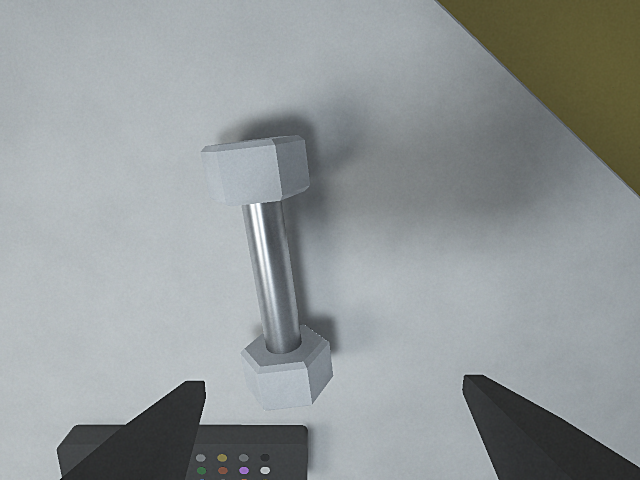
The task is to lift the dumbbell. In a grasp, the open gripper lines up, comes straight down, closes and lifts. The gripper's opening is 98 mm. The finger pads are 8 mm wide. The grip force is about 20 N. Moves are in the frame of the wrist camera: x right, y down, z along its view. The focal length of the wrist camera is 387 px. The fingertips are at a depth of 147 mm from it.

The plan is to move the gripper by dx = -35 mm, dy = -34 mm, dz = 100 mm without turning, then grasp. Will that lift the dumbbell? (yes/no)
yes

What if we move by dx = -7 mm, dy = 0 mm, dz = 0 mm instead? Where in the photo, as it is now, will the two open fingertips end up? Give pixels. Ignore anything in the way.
(187, 388) and (444, 382)

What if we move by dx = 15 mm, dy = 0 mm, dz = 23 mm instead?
(256, 368) and (478, 363)

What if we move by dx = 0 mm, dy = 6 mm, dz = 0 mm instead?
(205, 404) and (462, 398)
